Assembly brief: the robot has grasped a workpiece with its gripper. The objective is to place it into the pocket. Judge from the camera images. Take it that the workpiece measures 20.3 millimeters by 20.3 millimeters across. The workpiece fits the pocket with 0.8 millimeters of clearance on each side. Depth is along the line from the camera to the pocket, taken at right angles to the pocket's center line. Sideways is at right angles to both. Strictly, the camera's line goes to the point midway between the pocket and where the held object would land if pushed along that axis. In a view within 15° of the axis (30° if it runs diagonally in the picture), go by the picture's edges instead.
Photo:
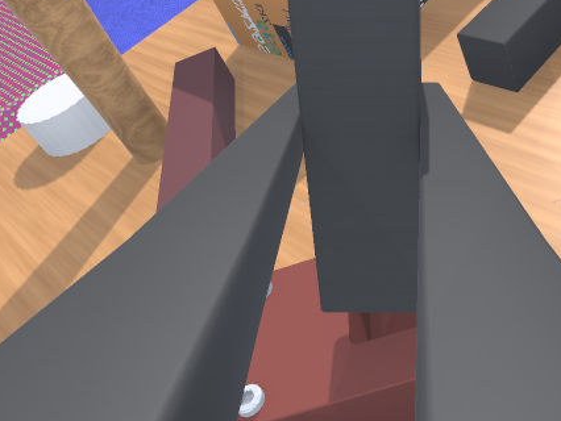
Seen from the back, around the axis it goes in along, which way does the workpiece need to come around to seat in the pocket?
Counterclockwise
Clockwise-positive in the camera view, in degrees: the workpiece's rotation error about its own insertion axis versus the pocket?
6°
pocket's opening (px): (393, 291)
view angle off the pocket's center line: 41 deg
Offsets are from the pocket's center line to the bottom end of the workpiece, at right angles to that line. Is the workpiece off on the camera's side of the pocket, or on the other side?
the camera's side
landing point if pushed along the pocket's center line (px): (395, 312)
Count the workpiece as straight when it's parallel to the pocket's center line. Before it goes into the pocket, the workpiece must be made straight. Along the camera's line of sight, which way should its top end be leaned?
Toward the camera
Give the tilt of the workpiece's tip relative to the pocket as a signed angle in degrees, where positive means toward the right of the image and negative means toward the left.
-20°
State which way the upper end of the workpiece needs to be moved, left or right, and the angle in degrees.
Left, 20 degrees
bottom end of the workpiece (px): (374, 277)
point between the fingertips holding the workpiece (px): (368, 93)
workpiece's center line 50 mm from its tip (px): (362, 60)
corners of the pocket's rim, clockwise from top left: (346, 267), (432, 240), (446, 318), (349, 346)
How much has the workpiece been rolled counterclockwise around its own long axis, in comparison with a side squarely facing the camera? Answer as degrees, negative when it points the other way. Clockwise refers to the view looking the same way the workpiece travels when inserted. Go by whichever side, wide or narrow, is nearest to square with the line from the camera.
-6
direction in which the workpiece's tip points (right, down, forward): [0.01, 0.88, 0.47]
